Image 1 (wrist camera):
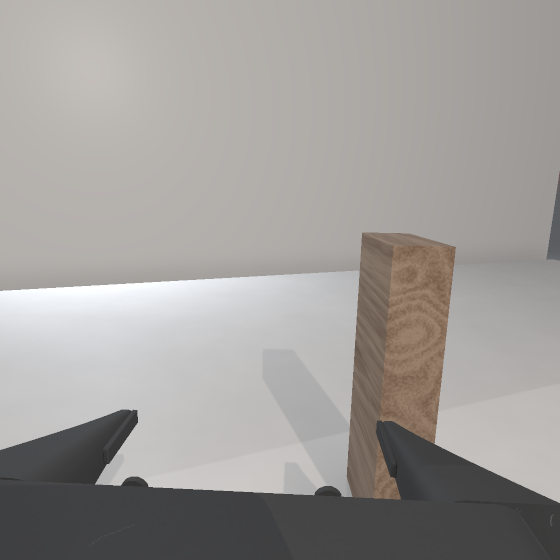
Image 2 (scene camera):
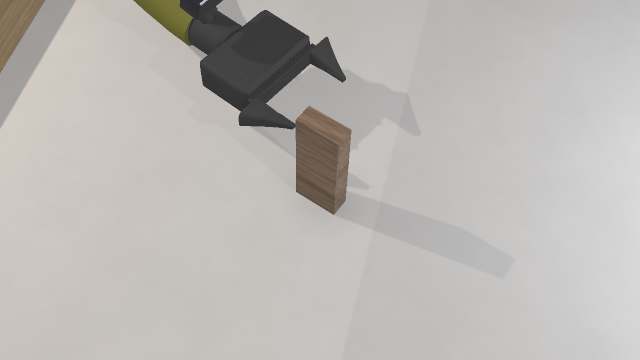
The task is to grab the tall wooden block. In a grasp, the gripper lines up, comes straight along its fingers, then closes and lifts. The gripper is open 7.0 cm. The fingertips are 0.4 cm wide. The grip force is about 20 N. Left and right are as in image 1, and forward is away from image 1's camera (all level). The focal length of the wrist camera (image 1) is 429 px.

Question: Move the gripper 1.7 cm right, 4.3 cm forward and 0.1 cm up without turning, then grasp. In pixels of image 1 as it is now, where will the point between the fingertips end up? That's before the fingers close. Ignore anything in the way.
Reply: (305, 361)

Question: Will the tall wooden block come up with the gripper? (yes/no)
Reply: no
